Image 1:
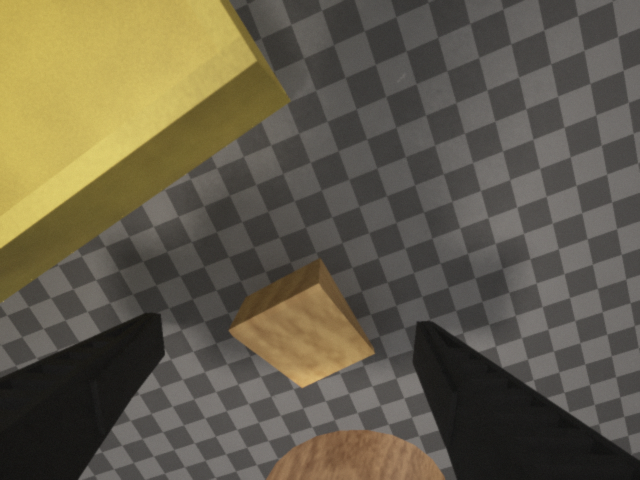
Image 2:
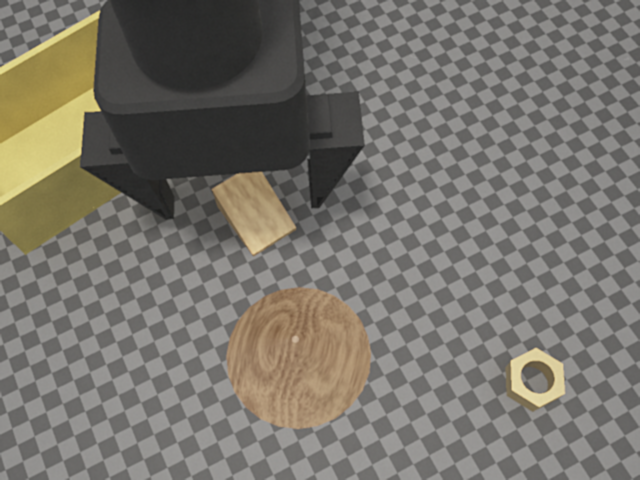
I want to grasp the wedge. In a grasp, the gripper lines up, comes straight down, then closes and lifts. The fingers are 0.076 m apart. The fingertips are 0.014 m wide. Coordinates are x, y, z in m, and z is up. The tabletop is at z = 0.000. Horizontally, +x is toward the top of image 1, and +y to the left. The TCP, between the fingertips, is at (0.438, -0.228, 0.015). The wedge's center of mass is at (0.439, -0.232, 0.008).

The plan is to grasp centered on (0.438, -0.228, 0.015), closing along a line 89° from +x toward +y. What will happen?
It slips out of the fingers as they lift.
